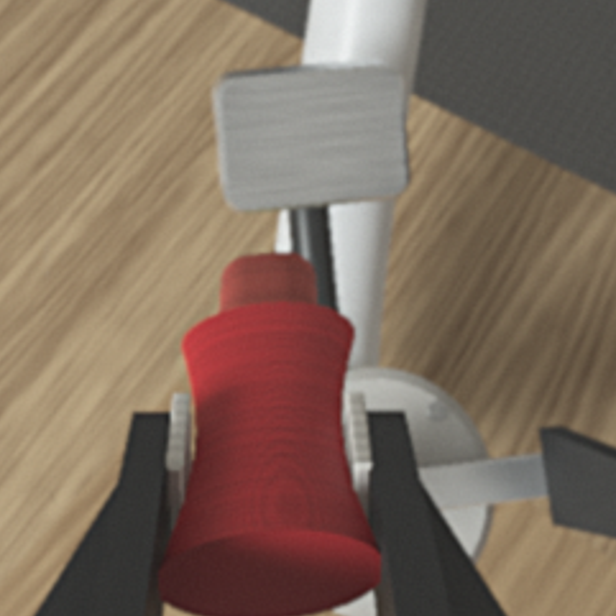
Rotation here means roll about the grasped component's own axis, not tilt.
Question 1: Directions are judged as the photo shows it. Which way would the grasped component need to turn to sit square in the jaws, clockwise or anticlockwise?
Clockwise
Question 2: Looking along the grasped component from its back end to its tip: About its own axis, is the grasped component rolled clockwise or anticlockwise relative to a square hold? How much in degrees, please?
Anticlockwise, 6°
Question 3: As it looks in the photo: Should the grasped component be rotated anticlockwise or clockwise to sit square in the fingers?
Clockwise
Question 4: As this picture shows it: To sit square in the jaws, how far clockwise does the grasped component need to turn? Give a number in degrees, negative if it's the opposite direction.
6
